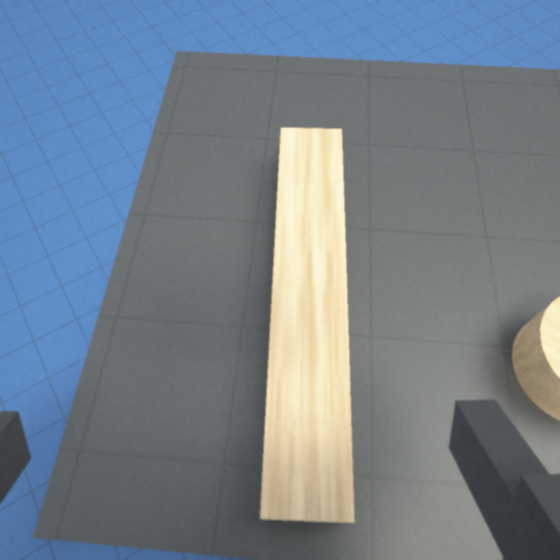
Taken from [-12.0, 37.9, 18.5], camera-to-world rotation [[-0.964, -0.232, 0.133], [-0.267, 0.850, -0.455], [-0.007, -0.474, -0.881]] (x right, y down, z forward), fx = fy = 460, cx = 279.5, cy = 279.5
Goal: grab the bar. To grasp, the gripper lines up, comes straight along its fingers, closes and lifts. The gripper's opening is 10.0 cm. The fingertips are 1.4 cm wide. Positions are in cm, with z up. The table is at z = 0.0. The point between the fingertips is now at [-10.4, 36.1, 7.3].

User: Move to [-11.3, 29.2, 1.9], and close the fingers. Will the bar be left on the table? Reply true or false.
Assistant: false

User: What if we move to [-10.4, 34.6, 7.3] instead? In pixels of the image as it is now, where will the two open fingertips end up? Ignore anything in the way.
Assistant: [59, 370] and [456, 361]

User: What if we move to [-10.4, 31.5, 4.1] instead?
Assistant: [143, 314] and [433, 308]
